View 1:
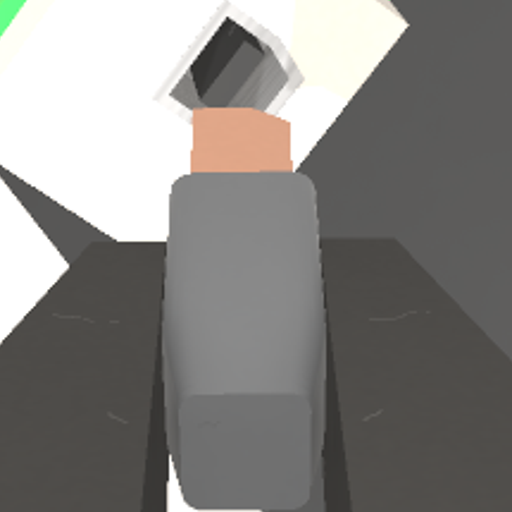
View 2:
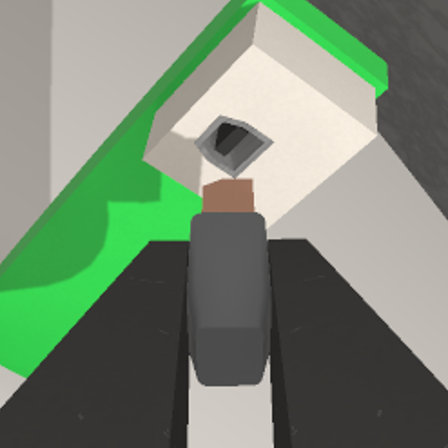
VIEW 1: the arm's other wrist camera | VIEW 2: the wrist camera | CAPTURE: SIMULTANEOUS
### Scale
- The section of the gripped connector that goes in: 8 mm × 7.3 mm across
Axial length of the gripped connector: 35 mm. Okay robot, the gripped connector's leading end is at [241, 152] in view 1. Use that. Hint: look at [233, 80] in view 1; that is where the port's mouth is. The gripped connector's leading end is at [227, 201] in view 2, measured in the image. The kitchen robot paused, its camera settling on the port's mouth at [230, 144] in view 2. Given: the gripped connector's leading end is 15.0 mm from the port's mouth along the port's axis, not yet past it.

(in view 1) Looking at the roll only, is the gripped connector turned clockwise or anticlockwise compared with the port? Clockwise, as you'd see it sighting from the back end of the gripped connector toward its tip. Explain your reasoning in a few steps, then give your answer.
Across its tip, its midline runs from [194, 153] to [289, 151]
Matched to the port, that would run from [203, 126] to [279, 177]
So it's rolled about 39° anticlockwise
So: Anticlockwise
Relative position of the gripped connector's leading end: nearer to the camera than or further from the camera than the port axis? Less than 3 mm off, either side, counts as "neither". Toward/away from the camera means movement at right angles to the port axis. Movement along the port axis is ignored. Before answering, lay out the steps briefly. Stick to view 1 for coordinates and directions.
View 1: tip at [241, 152], port at [233, 80]
View 2: tip at [227, 201], port at [230, 144]
Let g be the gap along the axis, d the offset away from view 1's camera, and s the offset to the right in view 1
s ≈ -1.4 mm
In view 1 it looks 5.3 mm out along the axis: 0.31 g + 0.95 d + 0.01 s = 5.3
In view 2 it looks 8.3 mm out along the axis: 0.62 g - 0.7 d + 0.35 s = 8.3
Solving: g = 15.0 mm, d = 0.7 mm
So: neither
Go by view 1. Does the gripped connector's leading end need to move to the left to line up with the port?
No
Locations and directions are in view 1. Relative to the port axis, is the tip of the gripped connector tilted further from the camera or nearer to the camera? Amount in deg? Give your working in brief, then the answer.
Tip at [241, 152]
30 mm back along its center line: [244, 399]
If it were straight, that would be at [299, 316]
The difference has a component of 64.0 px further from the camera
At about 14.68 px/mm, that's 64.0 / 14.68 = 4.4 mm
Its back end leans asin(4.4 / 30) = 8° that way, so its tip points nearer to the camera
So: 8° nearer
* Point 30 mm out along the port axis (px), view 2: [208, 279]
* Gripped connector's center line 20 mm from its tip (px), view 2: [228, 280]
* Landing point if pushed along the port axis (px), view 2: [237, 139]
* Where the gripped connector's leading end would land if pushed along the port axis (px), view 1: [221, 94]
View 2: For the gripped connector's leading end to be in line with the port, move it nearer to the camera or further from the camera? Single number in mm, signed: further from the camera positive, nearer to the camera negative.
+1.2
